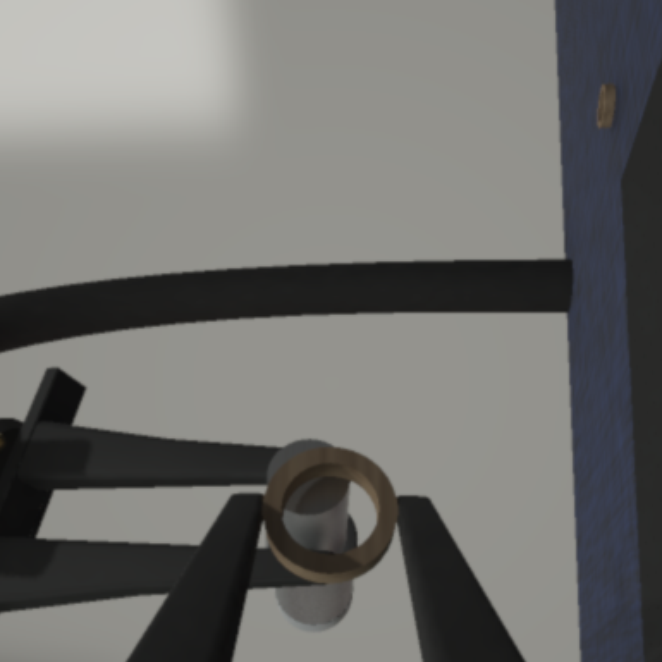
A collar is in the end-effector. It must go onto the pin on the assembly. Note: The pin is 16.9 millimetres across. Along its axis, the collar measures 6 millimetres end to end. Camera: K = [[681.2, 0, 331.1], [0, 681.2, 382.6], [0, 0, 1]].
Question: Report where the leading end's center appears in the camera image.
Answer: (330, 519)
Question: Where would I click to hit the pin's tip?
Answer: (308, 475)
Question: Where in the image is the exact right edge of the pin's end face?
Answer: (350, 474)
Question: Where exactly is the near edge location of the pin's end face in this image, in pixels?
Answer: (309, 515)
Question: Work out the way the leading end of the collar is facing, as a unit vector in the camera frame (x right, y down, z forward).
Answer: [-0.01, 0.54, 0.84]
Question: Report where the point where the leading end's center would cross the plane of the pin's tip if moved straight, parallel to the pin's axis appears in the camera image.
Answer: (329, 523)
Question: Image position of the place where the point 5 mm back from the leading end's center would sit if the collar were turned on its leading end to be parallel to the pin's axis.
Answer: (330, 508)
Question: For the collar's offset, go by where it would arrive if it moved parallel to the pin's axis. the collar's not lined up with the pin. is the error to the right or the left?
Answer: to the right
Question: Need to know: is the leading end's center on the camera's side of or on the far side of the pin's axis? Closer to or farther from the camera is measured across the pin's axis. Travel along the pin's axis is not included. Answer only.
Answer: Camera's side
